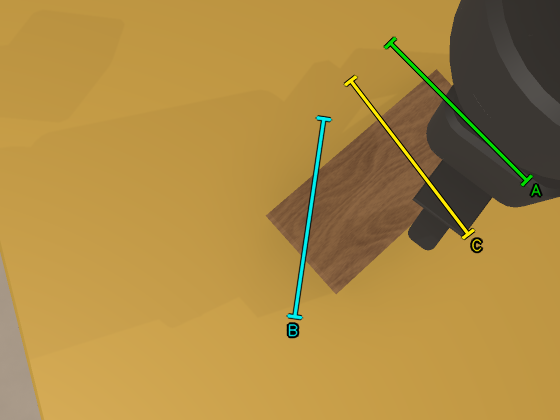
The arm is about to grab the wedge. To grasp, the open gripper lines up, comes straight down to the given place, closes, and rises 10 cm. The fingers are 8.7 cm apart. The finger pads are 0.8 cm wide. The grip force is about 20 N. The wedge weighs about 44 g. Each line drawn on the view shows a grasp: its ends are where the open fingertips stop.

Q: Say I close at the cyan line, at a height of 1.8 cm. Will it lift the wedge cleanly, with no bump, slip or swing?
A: No
